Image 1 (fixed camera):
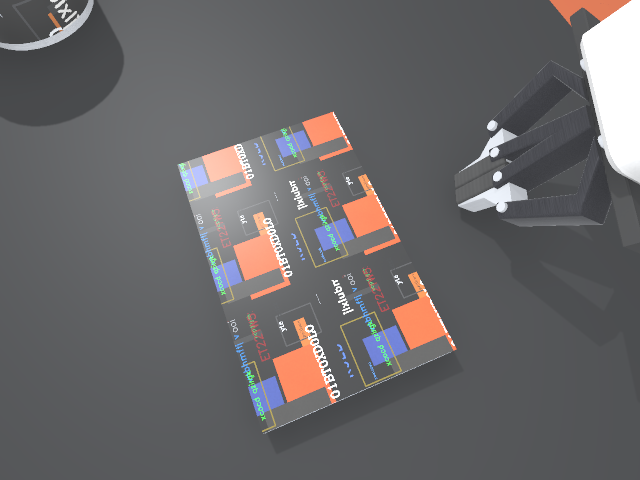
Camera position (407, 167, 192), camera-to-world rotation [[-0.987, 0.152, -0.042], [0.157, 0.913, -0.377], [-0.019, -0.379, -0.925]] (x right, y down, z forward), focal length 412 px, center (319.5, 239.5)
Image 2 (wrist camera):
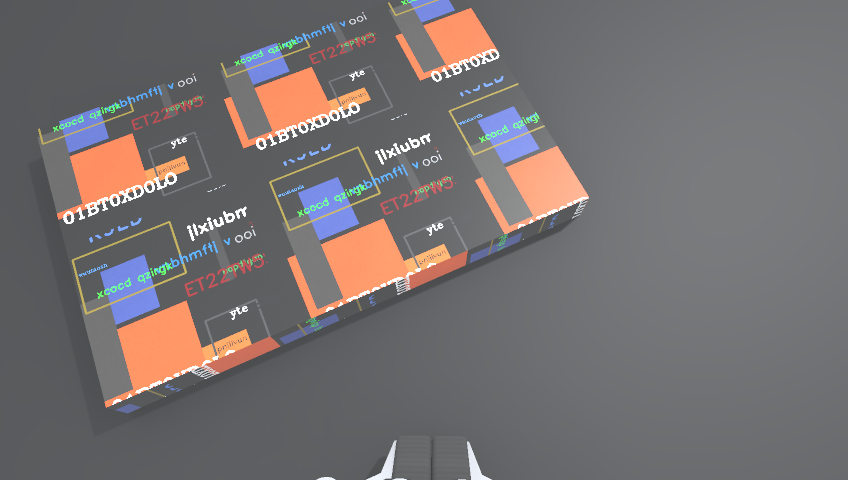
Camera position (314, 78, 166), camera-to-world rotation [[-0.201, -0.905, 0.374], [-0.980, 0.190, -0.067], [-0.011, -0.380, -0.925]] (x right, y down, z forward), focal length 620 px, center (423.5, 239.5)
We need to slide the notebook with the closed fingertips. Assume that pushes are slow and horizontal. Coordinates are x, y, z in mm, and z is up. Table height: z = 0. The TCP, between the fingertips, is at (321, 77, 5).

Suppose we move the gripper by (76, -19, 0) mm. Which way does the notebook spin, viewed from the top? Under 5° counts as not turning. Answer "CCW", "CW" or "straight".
CCW
